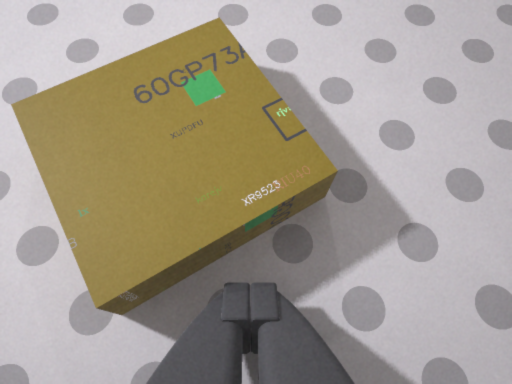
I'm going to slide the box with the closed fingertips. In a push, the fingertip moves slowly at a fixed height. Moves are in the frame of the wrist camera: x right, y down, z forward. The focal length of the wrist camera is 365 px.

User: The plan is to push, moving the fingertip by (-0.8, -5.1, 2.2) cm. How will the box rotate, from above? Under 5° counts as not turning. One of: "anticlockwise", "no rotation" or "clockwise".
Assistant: anticlockwise

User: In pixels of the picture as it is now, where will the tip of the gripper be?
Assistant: (232, 165)

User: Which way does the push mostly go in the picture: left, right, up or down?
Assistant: up

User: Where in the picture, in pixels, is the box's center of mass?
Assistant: (175, 152)
